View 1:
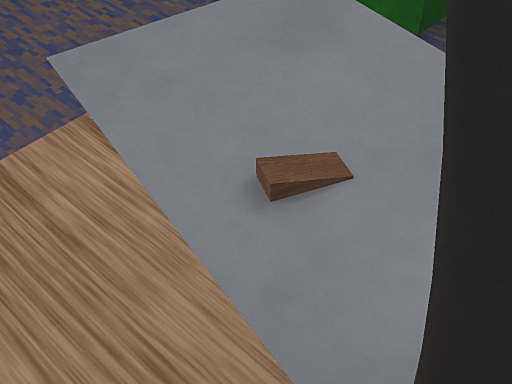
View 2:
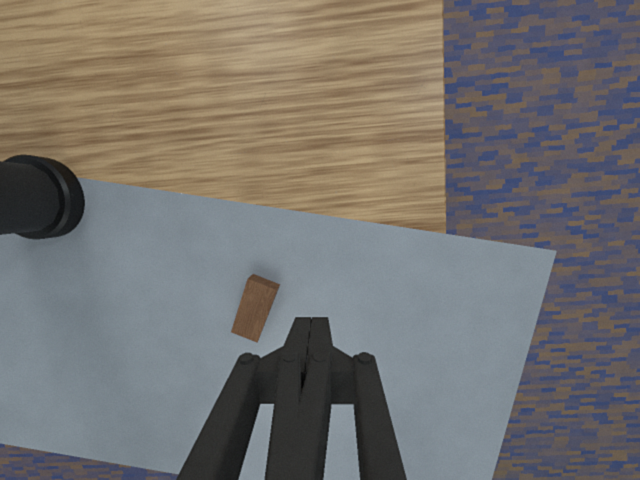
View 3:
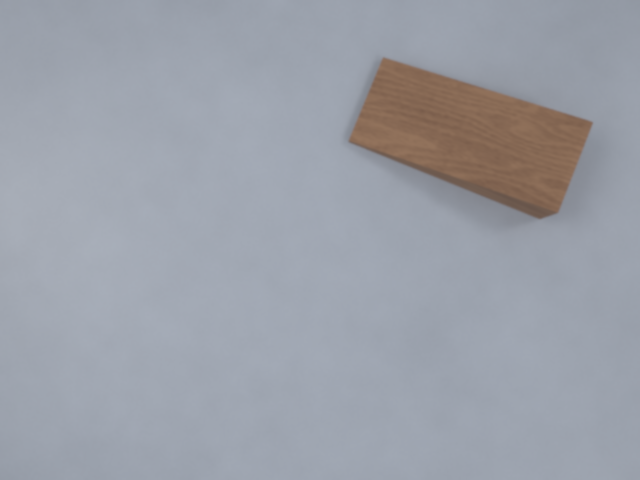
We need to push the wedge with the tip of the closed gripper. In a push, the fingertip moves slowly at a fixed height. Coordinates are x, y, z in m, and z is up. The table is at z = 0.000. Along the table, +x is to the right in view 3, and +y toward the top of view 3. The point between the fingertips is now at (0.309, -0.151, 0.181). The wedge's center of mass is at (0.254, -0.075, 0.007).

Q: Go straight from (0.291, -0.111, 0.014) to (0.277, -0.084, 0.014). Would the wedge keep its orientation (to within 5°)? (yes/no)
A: no
